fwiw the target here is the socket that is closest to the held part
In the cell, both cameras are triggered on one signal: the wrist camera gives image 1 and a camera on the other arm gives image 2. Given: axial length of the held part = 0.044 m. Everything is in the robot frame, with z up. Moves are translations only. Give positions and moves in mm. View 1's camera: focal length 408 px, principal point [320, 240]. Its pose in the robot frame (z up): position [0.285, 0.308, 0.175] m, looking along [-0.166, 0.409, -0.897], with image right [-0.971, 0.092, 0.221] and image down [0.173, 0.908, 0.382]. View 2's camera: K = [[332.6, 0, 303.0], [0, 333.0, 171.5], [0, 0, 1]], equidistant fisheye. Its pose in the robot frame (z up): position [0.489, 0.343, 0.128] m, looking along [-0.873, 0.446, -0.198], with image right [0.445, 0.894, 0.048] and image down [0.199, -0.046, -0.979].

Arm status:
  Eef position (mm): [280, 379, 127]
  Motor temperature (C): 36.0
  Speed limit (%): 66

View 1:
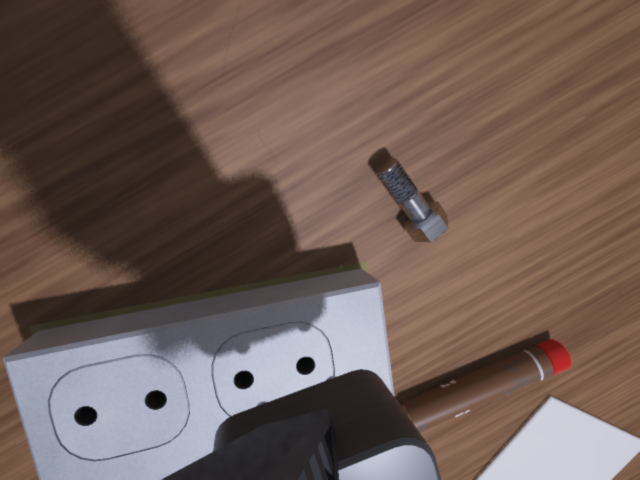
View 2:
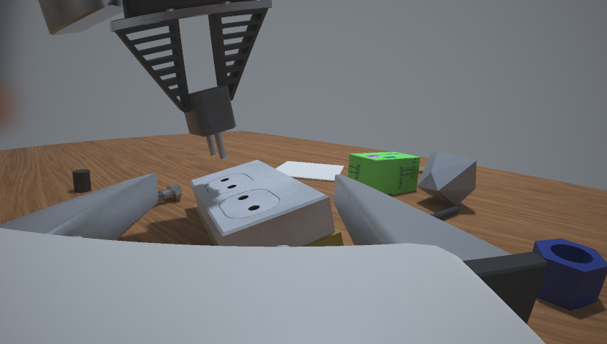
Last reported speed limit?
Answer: 66%

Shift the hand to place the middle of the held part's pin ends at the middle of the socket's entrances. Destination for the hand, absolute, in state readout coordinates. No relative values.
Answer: [285, 384, 110]
